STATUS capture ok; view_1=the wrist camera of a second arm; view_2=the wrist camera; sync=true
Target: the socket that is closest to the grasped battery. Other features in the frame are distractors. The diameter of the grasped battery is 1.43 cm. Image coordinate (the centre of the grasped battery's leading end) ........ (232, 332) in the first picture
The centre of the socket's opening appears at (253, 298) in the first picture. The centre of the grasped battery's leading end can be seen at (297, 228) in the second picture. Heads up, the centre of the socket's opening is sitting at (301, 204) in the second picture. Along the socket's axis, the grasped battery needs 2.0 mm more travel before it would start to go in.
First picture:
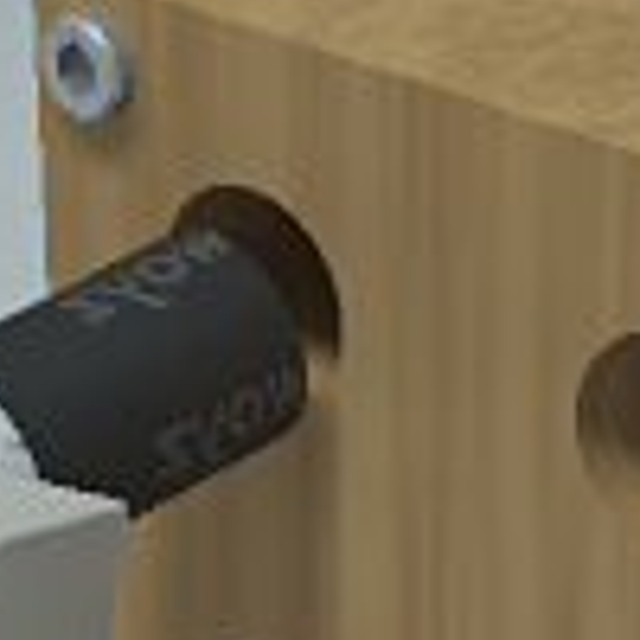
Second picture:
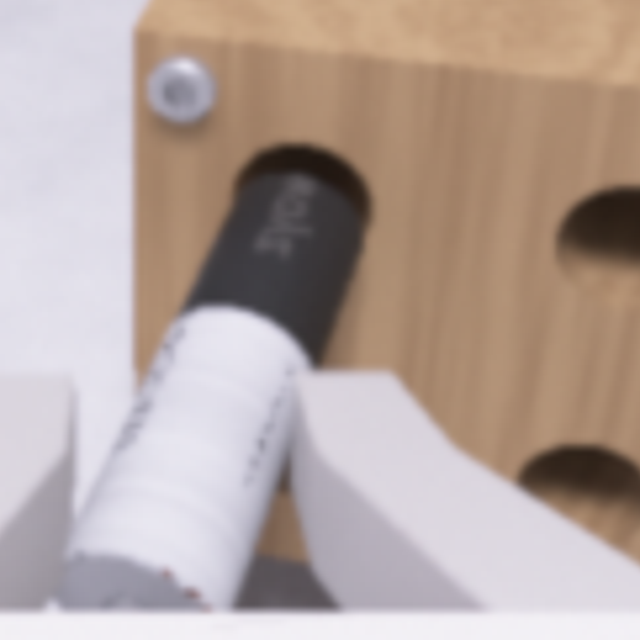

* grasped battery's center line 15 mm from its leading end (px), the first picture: (48, 430)
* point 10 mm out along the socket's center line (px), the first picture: (142, 351)
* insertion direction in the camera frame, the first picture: [0.62, -0.40, 0.67]
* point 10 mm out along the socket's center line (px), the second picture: (284, 258)
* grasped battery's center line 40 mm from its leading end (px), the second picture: (172, 520)
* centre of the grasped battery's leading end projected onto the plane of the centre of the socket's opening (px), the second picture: (300, 217)
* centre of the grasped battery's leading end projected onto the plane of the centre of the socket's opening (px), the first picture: (253, 322)
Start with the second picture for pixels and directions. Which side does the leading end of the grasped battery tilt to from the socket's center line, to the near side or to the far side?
near side
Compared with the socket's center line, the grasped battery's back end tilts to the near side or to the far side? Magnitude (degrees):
far side, 7 deg
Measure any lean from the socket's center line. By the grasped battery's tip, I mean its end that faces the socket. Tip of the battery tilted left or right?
Right
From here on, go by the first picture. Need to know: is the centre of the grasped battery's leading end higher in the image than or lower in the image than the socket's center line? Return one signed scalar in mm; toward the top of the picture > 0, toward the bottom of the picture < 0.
-1
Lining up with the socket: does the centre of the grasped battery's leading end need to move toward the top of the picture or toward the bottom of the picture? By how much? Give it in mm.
up, 1 mm
